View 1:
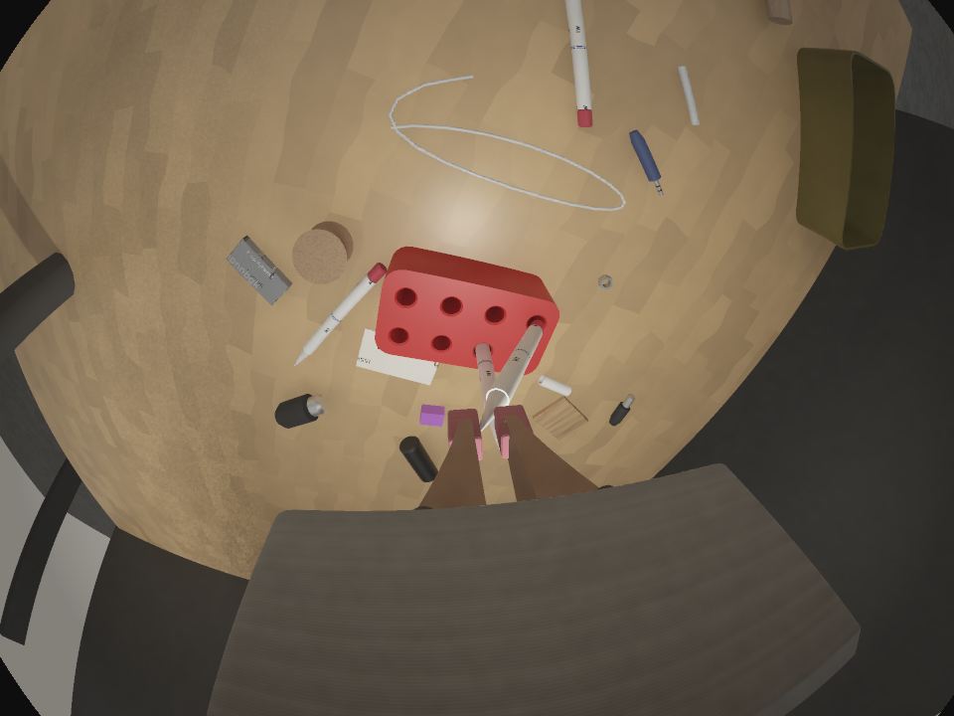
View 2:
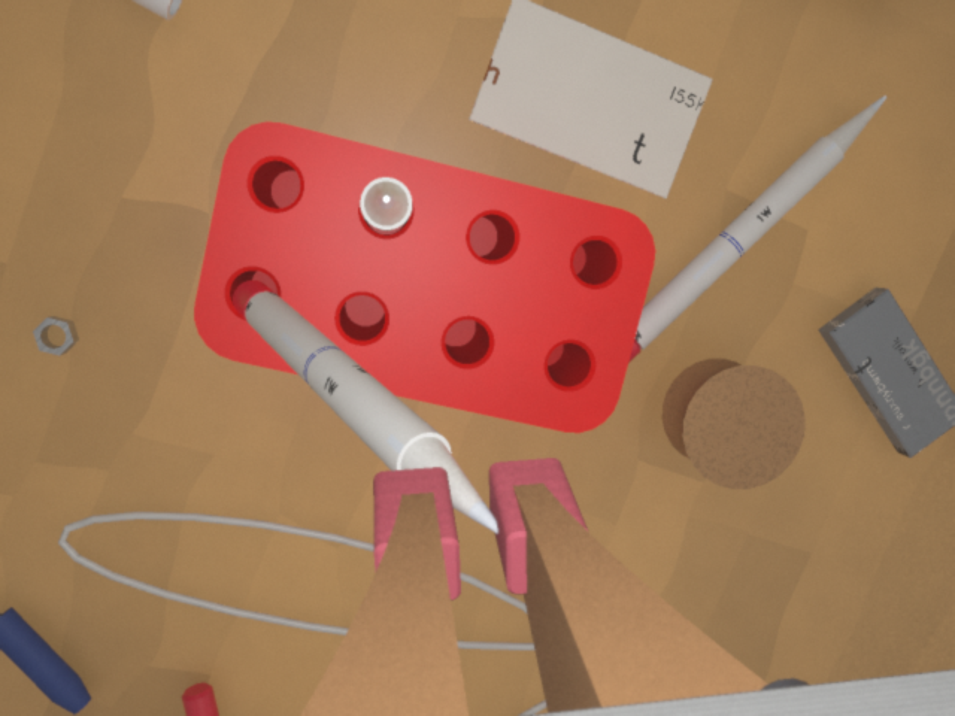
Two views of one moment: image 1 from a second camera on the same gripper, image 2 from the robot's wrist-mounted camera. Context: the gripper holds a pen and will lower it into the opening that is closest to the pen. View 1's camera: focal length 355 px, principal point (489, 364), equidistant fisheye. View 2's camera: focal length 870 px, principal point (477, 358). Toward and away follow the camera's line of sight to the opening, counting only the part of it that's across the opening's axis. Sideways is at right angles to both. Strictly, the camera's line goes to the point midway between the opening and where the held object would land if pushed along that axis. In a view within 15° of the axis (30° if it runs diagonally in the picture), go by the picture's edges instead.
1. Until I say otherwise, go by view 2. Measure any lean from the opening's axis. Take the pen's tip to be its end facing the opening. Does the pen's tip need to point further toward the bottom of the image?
Yes
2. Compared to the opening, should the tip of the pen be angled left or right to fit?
Right.
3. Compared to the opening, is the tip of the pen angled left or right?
Left.
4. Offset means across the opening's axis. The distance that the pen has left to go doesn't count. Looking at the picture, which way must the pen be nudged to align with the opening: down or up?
Up
